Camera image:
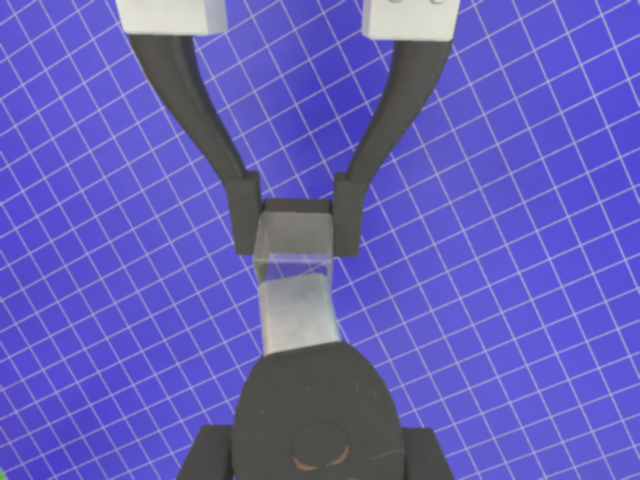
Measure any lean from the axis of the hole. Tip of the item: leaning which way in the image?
Left
